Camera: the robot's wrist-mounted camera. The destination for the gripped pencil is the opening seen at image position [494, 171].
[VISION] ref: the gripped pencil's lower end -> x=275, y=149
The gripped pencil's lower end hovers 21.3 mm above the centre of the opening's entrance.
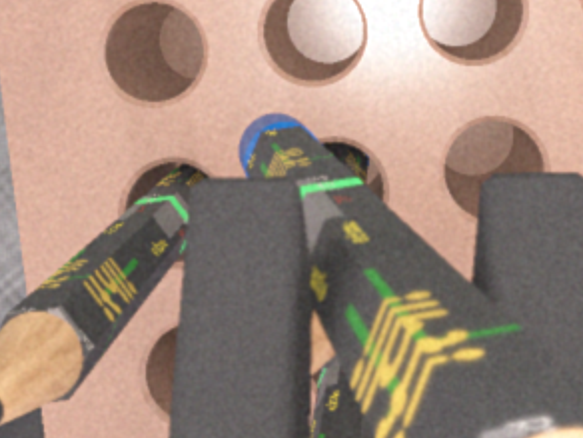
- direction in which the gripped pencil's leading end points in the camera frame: [-0.15, 0.02, 0.99]
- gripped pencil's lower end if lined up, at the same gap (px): x=510, y=198
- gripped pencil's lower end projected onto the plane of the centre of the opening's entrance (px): x=288, y=129
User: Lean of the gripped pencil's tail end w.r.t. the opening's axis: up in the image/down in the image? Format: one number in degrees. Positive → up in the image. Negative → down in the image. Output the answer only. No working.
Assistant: 0
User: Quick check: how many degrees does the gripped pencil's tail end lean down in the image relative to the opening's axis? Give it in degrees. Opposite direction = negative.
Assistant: 0
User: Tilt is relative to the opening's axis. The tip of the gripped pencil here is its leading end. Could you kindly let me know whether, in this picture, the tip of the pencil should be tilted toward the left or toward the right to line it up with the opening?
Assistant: The tip should be tilted toward the right.
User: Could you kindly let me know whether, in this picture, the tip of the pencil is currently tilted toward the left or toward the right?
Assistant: The tip is tilted toward the left.
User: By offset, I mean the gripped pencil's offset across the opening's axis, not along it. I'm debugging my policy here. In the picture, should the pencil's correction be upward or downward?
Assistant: Downward
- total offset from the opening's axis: 27.8 mm
